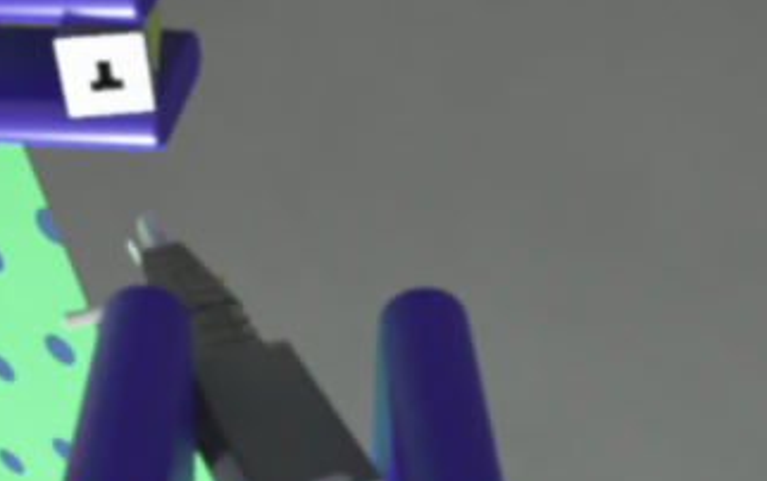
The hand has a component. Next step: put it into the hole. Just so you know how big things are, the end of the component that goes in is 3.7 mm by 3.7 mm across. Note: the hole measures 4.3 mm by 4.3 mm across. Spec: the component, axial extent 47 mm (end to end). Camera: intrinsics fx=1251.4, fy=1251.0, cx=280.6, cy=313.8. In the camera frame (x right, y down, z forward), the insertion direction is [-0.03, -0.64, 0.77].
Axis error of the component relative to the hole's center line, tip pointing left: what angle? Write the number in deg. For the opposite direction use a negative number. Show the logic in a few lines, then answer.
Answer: Tip at (144, 228)
30 mm back along its center line: (246, 402)
If it were straight, that would be at (128, 429)
The difference has a component of 113.8 px right
At about 11.28 px/mm, that's 113.8 / 11.28 = 10.1 mm
Its tail end leans asin(10.1 / 30) = 20° that way, so its tip points left
Answer: +20

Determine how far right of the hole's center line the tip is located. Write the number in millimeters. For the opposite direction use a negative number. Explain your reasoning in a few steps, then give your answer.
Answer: Tip at (144, 228), hole at (105, 75)
Gap along the axis ≈ 27.8 mm
Pushed straight in, it lands at (155, 95)
Its miss has a component of 52.1 px right
Scale that way ≈ 8.23 px/mm
Offset = 52.1 / 8.23 = 6.3 mm
Answer: +6.3

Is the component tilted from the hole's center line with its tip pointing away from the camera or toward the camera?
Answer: away

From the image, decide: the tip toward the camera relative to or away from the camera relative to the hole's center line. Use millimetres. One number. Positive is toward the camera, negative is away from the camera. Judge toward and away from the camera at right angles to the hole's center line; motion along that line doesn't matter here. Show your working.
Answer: Tip at (144, 228), hole at (105, 75)
Gap along the axis ≈ 27.8 mm
Pushed straight in, it lands at (155, 95)
Its miss has a component of 13.1 px away from the camera
Scale that way ≈ 7.15 px/mm
Offset = 13.1 / 7.15 = 1.8 mm
Answer: -1.8

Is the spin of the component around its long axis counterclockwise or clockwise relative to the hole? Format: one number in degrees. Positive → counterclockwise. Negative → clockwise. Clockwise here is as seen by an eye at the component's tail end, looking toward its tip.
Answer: -6
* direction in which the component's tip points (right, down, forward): [-0.38, -0.56, 0.73]
